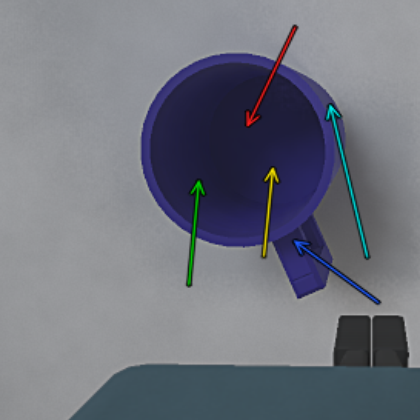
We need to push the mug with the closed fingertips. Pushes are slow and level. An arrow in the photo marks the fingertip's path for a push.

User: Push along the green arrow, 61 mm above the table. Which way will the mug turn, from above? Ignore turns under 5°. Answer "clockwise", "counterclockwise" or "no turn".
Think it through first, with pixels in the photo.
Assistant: The push goes from (188, 284) to (198, 181).
In the photo, it goes mostly up.
The center of mass is at (267, 156). Projected to the push's height, it's at (253, 162).
The push's line passes left of the center of mass.
Pushing up, left of the center of mass, turns it clockwise.
Answer: clockwise
